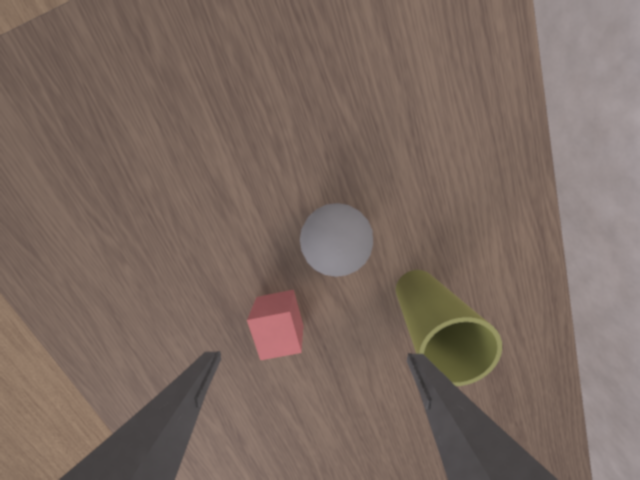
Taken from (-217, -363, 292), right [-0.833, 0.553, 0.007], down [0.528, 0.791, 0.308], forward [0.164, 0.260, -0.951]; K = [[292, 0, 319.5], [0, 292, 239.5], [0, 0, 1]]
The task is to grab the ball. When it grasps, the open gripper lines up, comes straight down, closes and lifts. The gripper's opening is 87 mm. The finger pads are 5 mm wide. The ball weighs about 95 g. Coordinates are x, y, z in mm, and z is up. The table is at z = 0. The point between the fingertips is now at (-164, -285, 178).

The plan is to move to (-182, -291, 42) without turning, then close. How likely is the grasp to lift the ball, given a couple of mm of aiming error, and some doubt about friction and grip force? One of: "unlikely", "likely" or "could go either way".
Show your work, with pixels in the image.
Open fingertips: (281, 237) and (378, 238)
Their height above the table: 42 mm
Way in: clear.
The fingers overlap it by 25 mm from their tips.
Width at the pads: 63 mm
Once gripped, the pads press on it about 15° from head-on.
Weight: about 95 g
Center of mass: (336, 239), 4 mm horizontally from the middle of where it's gripped
The pads can hold that.
Answer: likely

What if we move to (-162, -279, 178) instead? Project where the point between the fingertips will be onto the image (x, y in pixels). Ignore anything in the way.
(318, 366)
